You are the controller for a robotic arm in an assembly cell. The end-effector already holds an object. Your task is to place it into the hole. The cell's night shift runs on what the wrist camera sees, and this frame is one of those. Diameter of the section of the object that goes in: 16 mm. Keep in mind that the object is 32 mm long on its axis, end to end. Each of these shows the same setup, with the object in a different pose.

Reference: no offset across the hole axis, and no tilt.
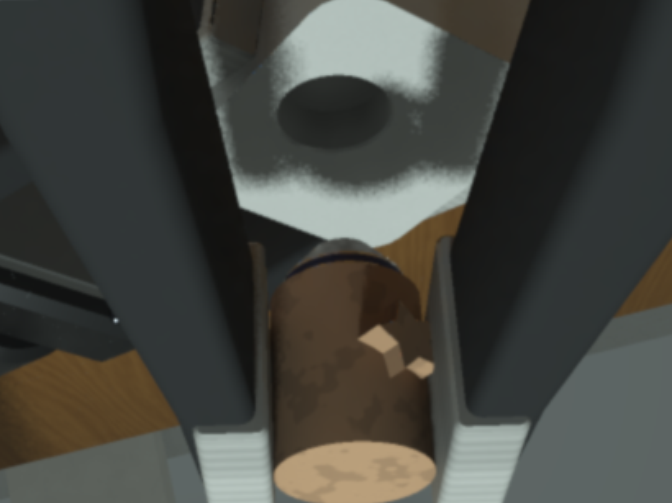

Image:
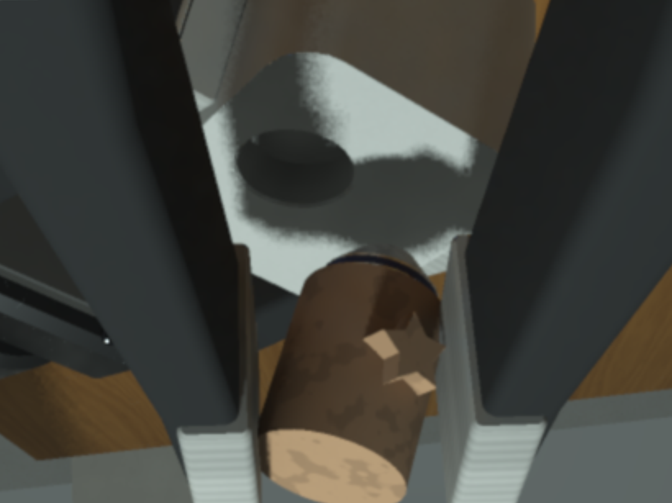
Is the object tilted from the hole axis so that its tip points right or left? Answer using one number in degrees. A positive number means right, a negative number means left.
+9
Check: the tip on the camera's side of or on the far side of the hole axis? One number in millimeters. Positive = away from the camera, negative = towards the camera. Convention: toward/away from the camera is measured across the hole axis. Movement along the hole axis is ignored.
+1.7
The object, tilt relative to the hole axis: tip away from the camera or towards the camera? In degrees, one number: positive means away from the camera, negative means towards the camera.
+1
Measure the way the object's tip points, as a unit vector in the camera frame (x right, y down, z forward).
[0.29, -0.83, 0.48]
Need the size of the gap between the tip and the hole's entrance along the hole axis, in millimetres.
12.4

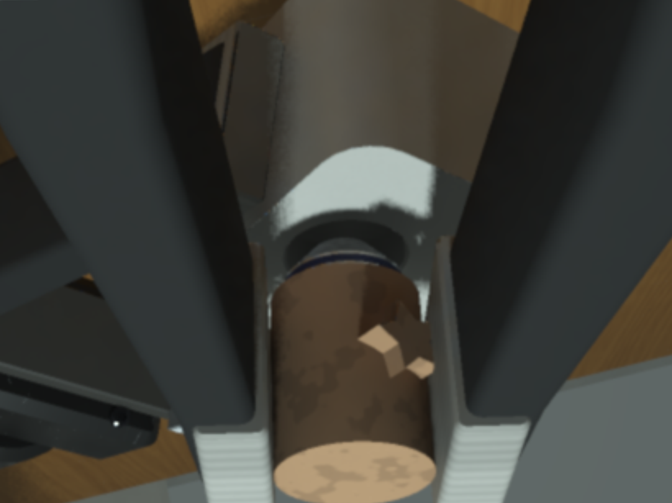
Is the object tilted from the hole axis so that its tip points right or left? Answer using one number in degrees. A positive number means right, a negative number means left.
0
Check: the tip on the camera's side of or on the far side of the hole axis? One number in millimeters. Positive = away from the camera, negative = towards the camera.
-2.6
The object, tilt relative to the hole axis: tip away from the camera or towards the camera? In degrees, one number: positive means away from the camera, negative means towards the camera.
-1
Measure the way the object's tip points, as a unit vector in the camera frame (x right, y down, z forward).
[-0.01, -0.87, 0.49]
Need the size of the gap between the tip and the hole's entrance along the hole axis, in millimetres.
1.3

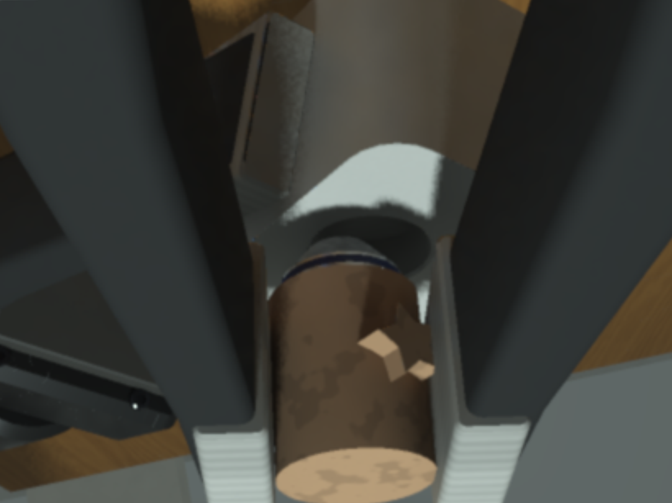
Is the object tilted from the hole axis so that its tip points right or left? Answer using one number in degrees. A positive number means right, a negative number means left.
-3
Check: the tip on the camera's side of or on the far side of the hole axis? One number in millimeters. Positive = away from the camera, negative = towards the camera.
-3.0
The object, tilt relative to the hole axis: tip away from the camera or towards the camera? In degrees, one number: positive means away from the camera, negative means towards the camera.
-3
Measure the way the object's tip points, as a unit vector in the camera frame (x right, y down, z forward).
[-0.03, -0.89, 0.45]
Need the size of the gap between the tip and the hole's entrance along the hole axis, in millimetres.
1.9

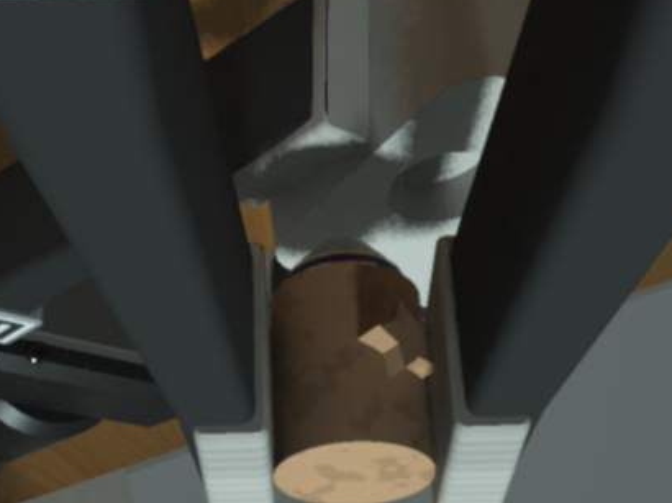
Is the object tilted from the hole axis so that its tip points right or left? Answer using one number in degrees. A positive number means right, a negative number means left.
+6
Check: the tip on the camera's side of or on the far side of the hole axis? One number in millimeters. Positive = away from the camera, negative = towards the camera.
-6.3
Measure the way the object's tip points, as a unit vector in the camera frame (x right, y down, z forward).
[-0.01, -0.87, 0.49]
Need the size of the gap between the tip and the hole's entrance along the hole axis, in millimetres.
11.0

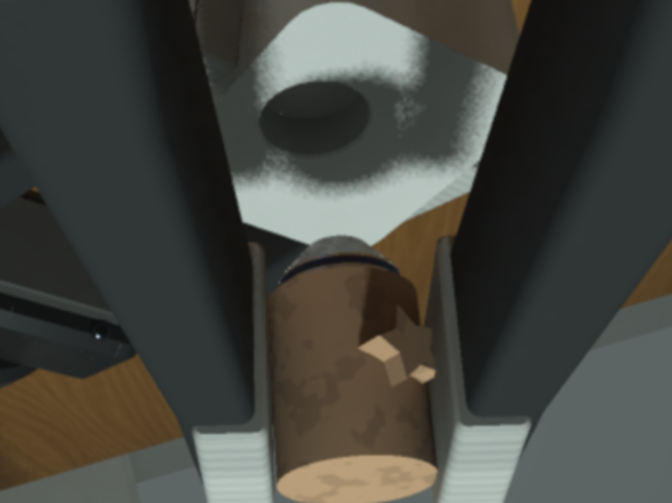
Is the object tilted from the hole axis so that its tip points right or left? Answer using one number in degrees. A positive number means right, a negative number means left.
+1
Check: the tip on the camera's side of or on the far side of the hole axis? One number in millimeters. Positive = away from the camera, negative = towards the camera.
-5.1
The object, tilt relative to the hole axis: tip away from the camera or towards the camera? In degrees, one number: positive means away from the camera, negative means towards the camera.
-6
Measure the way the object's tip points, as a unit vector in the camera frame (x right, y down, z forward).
[-0.05, -0.91, 0.41]
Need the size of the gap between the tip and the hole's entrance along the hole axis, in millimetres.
26.8
